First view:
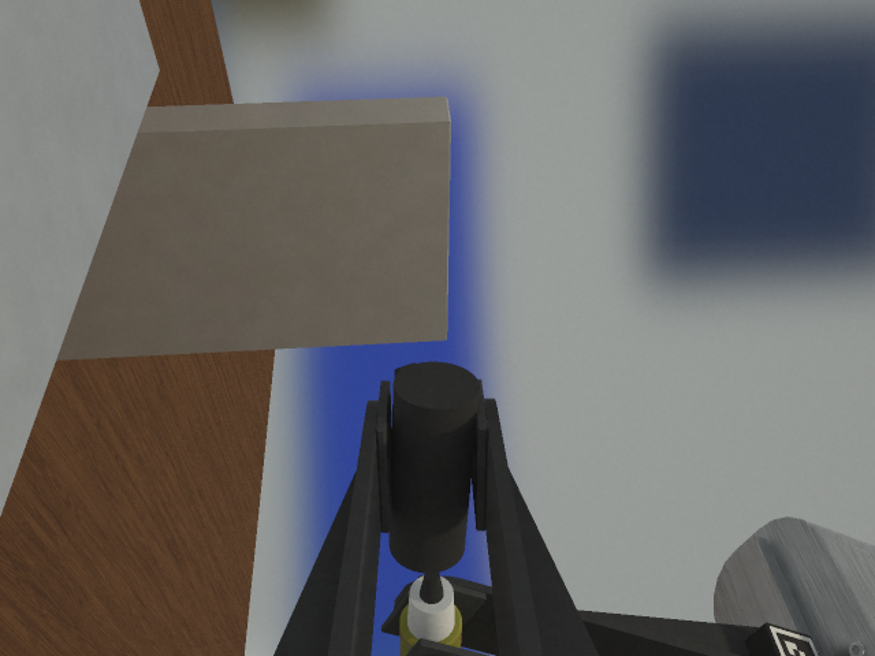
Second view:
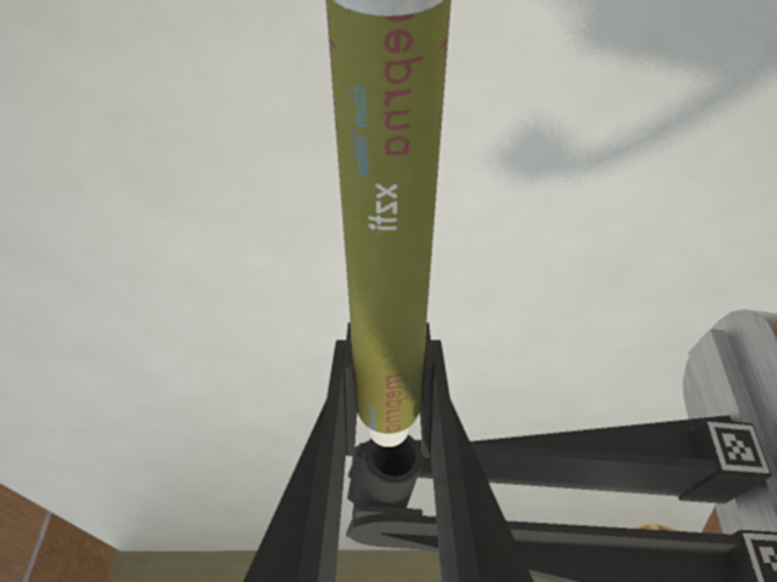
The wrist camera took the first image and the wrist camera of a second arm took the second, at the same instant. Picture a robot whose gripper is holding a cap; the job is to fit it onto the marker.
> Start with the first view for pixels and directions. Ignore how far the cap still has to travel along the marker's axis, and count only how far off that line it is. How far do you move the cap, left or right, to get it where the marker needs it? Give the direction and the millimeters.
1 mm right

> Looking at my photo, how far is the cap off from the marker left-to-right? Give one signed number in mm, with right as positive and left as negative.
-1 mm

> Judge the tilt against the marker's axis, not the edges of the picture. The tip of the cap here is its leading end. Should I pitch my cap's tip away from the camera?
Yes.

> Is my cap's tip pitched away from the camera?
No.

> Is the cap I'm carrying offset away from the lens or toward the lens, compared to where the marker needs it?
It's offset toward the lens.

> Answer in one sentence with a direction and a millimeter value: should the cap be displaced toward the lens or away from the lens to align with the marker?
It should be displaced 1 mm away from the lens.

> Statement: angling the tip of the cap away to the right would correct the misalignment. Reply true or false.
true

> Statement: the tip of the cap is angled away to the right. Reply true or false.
false
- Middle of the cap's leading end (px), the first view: (427, 545)
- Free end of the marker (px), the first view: (432, 574)
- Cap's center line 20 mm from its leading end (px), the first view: (431, 464)
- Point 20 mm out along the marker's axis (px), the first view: (433, 508)
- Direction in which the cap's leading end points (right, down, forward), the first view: [-0.05, 0.87, 0.48]
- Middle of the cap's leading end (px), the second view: (393, 455)
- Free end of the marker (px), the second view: (388, 440)
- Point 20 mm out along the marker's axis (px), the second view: (388, 474)
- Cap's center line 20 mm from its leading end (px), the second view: (384, 489)
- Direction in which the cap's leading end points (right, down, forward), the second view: [0.12, -0.65, -0.75]
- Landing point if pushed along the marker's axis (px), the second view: (393, 435)
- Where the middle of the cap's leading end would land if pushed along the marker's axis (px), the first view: (426, 579)

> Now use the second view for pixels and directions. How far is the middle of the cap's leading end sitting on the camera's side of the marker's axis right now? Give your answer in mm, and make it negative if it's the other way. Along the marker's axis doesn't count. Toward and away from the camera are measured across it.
-1

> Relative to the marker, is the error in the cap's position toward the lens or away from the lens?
Away from the lens

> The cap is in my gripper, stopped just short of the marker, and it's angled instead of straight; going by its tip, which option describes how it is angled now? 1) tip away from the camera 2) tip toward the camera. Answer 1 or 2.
1

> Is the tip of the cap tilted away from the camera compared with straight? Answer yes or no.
yes
